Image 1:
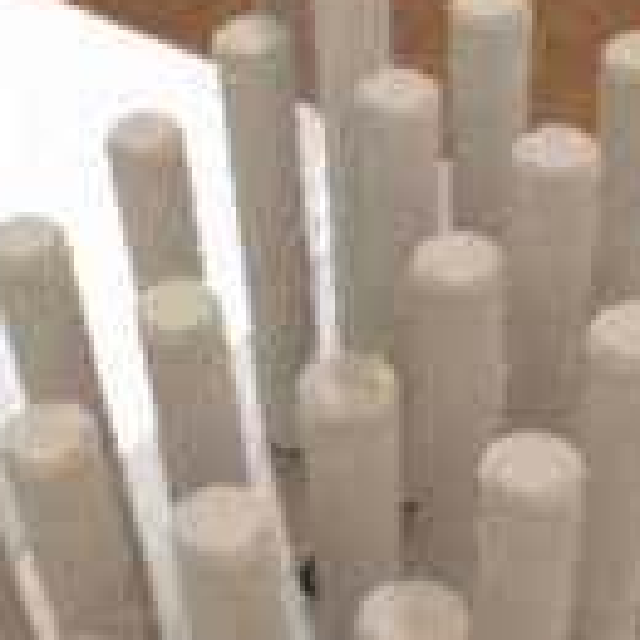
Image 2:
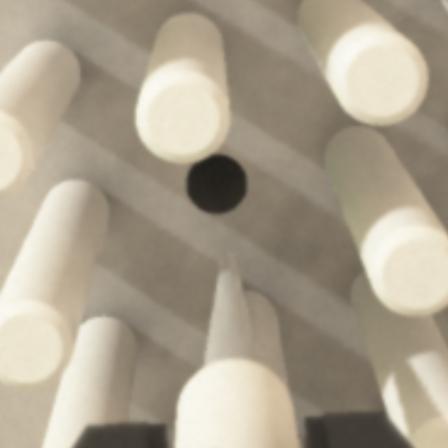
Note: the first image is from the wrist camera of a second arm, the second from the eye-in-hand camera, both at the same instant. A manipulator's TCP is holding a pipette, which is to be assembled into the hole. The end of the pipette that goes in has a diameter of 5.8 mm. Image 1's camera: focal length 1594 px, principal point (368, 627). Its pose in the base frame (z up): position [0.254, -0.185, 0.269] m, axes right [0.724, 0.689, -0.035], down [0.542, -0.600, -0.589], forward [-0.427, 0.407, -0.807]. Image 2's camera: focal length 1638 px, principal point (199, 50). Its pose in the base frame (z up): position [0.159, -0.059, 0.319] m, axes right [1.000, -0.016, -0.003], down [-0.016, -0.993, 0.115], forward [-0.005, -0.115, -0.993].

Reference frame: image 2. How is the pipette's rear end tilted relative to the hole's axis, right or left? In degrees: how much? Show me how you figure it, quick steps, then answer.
Tip at (227, 255)
50 mm back along its center line: (235, 411)
If it were straight, that would be at (236, 411)
The difference has a component of 1.8 px left
At about 13.13 px/mm, that's 1.8 / 13.13 = 0.1 mm
Its rear end leans asin(0.1 / 50) = 0° that way
Answer: 0 deg
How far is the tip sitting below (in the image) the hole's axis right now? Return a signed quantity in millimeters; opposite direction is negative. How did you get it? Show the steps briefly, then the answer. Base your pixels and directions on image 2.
Tip at (227, 255), hole at (216, 184)
Gap along the axis ≈ 40.6 mm
Pushed straight in, it lands at (223, 181)
Its miss has a component of 2.7 px toward the top of the picture
Scale that way ≈ 7.47 px/mm
Offset = 2.7 / 7.47 = 0.4 mm
Answer: -0.4
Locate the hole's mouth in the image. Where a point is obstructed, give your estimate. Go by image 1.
(328, 577)
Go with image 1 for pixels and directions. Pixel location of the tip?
(316, 347)
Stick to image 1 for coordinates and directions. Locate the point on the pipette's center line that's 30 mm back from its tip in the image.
(295, 110)
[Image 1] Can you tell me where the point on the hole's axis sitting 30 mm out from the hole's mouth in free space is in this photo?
(314, 414)
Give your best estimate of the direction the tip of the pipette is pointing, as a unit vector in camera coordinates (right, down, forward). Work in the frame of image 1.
[0.04, 0.59, 0.81]
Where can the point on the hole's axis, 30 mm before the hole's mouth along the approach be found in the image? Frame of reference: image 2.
(218, 235)
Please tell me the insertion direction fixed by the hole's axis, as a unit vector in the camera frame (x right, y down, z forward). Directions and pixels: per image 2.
[0.00, -0.11, 0.99]
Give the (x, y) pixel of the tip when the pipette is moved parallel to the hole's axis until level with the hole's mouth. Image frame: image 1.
(335, 579)
